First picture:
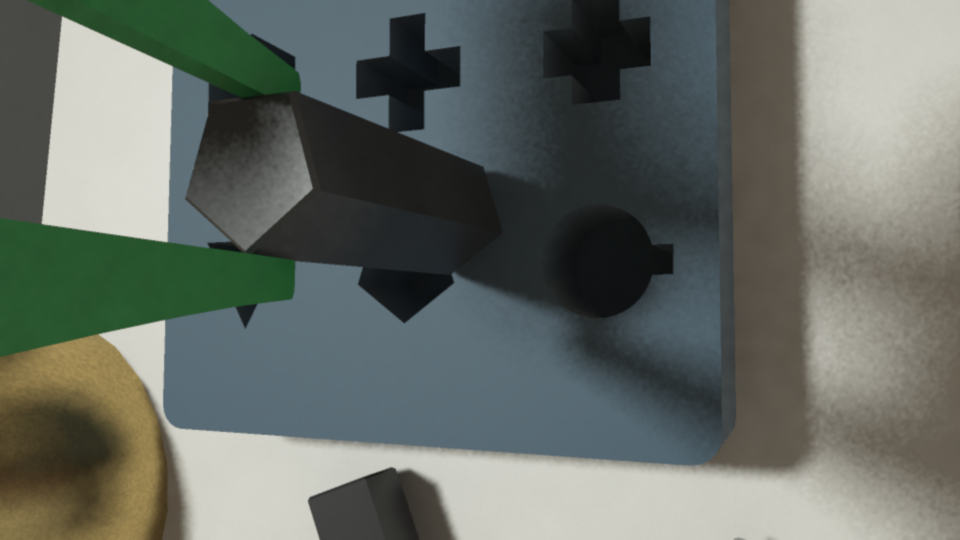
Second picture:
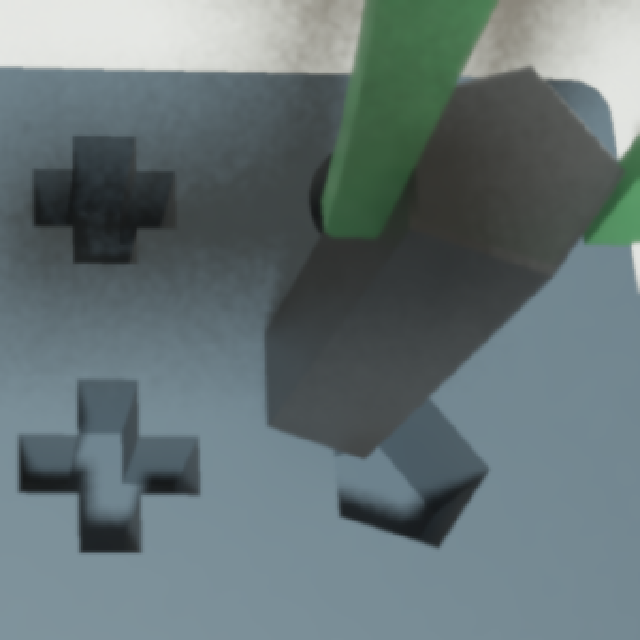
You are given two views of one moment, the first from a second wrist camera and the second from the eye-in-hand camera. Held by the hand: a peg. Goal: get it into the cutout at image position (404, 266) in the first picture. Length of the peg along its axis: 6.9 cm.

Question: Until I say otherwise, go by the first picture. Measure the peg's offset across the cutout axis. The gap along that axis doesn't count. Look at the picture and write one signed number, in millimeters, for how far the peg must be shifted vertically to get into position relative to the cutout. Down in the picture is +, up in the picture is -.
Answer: +13.4 mm

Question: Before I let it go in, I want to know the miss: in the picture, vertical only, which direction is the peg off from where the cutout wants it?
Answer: Up

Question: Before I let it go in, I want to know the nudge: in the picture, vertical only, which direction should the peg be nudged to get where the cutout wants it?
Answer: Down

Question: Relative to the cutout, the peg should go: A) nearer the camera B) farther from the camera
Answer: B
